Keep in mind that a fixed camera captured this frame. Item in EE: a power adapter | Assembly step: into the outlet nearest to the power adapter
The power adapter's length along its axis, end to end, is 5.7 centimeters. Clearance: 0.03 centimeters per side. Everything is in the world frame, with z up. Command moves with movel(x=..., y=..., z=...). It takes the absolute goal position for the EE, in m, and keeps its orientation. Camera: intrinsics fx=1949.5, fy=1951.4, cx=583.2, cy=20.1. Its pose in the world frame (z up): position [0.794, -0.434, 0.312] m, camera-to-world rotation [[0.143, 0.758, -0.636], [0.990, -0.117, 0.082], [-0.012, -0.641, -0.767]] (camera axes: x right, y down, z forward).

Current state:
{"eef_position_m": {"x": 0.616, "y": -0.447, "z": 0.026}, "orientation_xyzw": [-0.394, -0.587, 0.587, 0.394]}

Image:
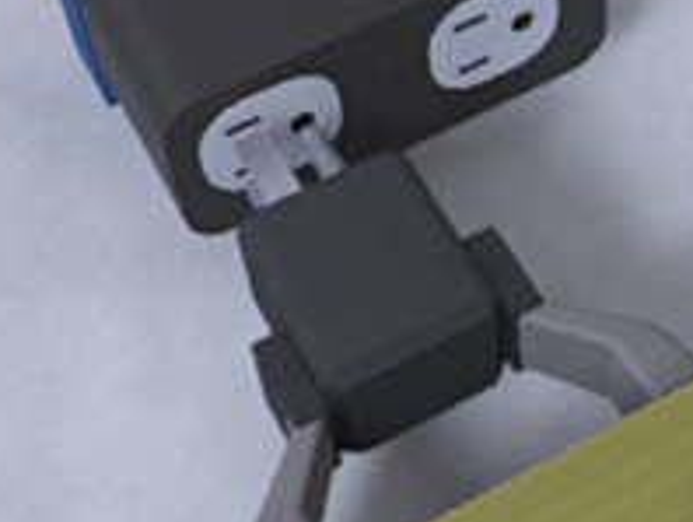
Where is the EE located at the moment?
{"x": 0.616, "y": -0.447, "z": 0.026}

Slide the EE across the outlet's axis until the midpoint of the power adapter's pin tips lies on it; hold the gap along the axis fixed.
movel(x=0.616, y=-0.447, z=0.026)
